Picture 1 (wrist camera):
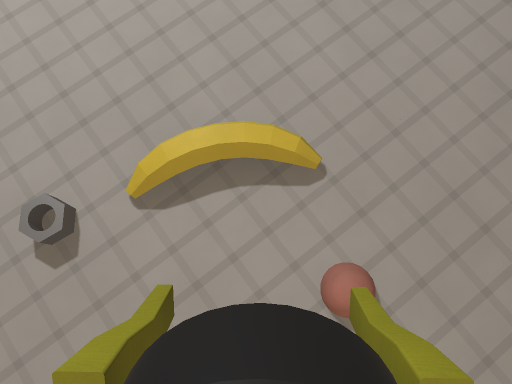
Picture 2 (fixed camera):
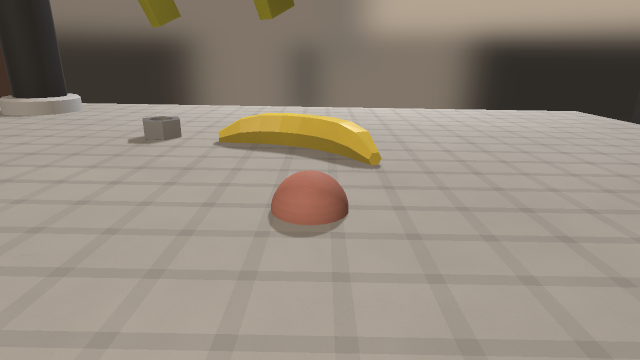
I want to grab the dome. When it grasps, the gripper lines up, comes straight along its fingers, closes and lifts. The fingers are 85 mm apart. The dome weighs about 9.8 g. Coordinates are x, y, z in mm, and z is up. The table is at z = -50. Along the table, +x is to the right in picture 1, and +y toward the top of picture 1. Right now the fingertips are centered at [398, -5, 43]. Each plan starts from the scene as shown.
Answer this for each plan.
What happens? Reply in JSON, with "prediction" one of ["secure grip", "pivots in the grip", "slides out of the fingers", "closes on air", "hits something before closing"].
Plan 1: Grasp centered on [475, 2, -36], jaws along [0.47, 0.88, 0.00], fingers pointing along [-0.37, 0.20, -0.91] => {"prediction": "slides out of the fingers"}
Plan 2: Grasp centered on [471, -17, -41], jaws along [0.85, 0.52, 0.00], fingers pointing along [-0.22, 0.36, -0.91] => {"prediction": "slides out of the fingers"}
